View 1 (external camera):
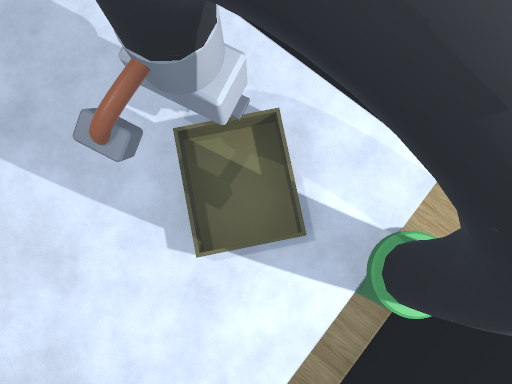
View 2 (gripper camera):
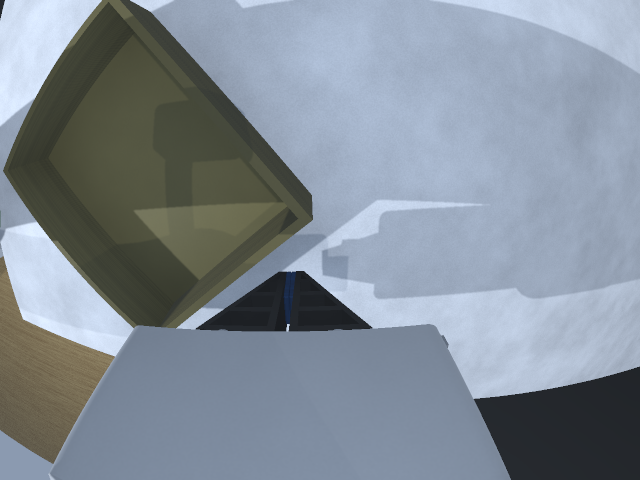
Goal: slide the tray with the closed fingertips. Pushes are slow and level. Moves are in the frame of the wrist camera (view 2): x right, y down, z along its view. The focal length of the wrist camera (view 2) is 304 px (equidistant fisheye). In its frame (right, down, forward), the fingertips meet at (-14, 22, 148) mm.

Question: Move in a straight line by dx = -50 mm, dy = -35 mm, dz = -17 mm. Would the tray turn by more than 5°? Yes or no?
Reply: No

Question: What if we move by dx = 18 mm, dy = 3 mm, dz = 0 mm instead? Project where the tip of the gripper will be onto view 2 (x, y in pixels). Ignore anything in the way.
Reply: (329, 290)

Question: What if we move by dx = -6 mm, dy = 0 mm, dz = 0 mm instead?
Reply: (280, 284)

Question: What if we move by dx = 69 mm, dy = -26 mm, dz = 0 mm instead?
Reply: (429, 232)

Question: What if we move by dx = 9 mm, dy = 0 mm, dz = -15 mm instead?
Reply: (309, 289)
